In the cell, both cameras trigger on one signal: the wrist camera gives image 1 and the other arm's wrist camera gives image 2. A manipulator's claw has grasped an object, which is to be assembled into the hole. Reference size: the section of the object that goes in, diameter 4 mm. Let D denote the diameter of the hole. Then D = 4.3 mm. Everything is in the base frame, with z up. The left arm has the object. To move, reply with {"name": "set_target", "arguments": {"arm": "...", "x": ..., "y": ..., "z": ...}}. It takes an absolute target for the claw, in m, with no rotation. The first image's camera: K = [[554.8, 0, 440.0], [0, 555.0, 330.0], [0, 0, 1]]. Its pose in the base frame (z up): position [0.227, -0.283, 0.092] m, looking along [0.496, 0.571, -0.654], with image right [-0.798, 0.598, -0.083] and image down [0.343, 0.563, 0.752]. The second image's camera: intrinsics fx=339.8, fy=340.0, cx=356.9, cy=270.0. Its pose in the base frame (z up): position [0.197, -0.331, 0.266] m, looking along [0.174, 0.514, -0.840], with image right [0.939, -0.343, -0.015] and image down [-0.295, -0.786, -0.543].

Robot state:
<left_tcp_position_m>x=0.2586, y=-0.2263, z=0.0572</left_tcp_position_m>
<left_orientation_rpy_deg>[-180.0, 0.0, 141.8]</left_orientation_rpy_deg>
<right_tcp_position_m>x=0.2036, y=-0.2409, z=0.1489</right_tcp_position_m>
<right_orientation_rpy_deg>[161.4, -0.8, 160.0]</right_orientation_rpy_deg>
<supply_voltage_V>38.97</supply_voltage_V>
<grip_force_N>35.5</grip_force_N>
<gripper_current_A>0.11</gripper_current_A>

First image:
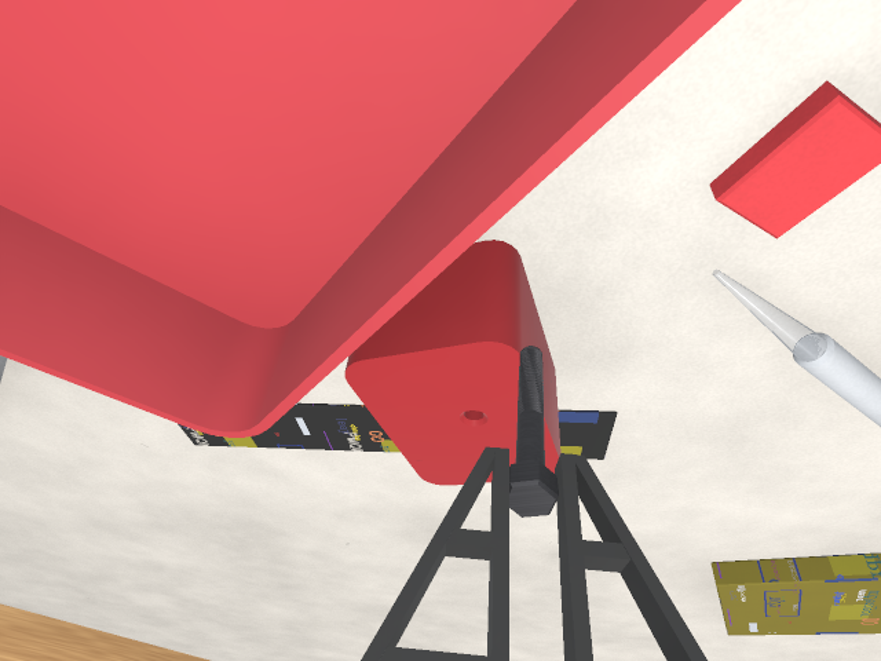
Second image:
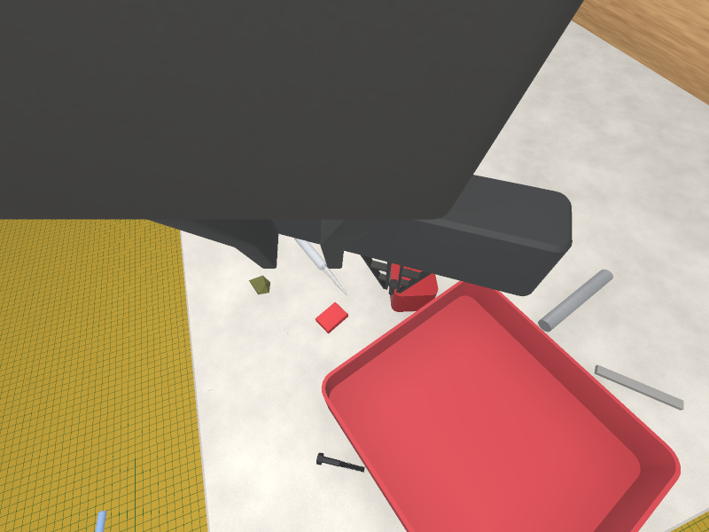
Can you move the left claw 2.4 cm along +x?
{"name": "set_target", "arguments": {"arm": "left", "x": 0.2826, "y": -0.2263, "z": 0.0572}}
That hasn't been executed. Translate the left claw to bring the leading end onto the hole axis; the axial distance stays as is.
{"name": "set_target", "arguments": {"arm": "left", "x": 0.2816, "y": -0.2104, "z": 0.0572}}
